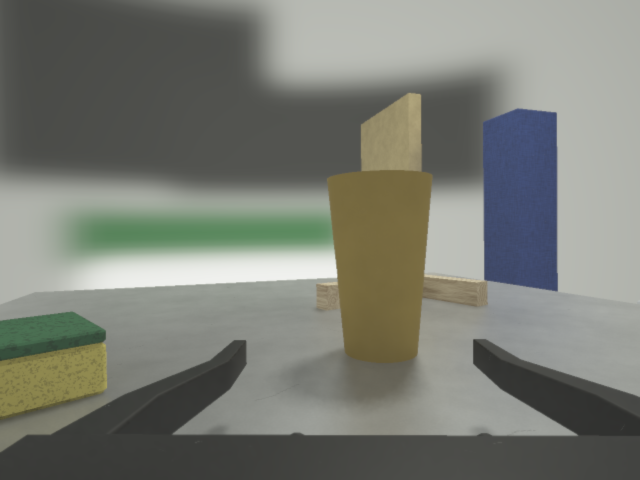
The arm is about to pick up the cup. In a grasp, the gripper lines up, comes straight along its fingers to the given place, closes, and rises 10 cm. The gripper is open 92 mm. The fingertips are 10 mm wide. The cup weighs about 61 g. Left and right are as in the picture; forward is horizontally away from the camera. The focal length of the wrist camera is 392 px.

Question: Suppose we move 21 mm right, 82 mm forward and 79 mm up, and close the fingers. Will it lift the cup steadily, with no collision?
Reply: Yes
